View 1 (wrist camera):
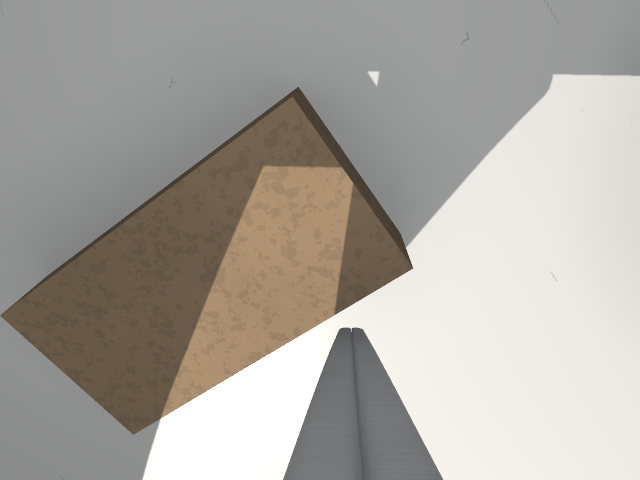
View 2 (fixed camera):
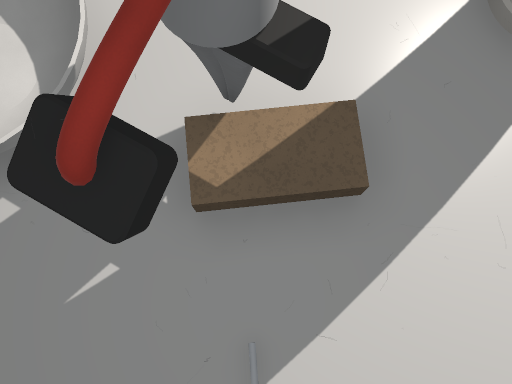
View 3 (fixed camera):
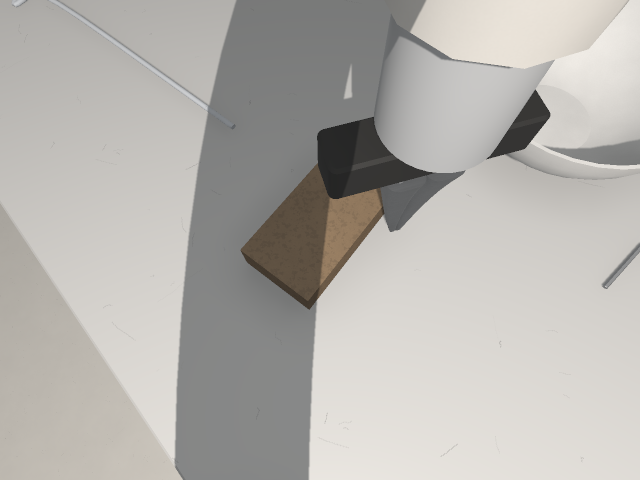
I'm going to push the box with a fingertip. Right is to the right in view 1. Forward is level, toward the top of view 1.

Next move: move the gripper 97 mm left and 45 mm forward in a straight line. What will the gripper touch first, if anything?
The box
